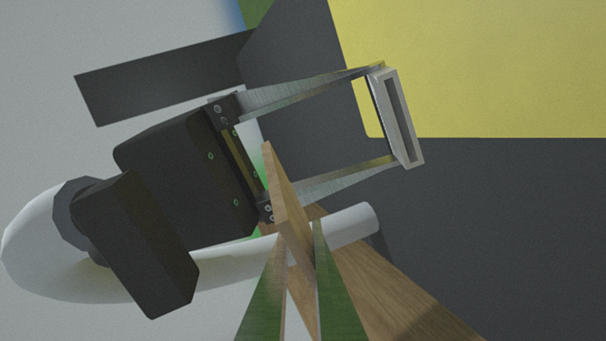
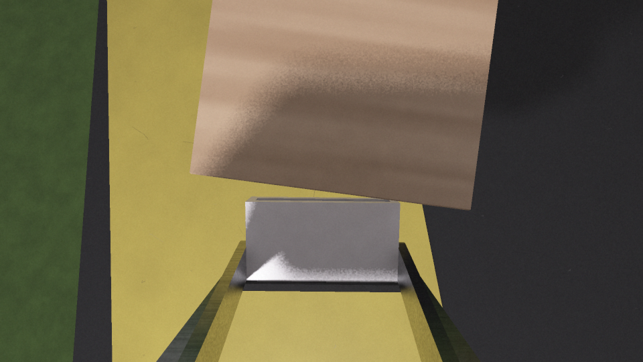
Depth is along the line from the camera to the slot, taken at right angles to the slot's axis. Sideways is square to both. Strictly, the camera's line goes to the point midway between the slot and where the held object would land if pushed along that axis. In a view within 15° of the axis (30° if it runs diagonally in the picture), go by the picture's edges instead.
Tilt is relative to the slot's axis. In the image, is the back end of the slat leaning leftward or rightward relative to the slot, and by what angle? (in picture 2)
Rightward, 7°
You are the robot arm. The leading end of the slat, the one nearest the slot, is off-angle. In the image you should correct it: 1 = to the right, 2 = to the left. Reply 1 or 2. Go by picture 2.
1
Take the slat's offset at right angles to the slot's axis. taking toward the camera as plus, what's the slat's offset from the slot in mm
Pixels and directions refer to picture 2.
+66 mm
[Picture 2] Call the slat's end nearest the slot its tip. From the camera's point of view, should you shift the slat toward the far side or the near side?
The far side
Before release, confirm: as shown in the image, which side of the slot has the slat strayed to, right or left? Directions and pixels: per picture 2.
Right
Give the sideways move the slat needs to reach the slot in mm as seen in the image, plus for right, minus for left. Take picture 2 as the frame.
-2 mm
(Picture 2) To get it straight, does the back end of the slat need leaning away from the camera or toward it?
Toward the camera
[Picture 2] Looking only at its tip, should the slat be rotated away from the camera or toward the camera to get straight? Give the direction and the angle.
Away from the camera, 7°
